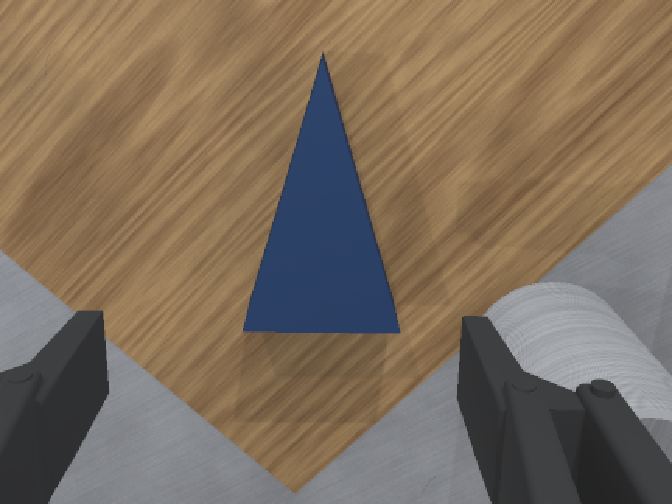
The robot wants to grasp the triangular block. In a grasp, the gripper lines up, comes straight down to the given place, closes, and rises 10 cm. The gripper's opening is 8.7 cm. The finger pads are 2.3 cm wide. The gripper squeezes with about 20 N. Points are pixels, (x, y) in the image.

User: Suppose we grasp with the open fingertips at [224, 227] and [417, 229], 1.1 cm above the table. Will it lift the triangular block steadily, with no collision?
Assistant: Yes.
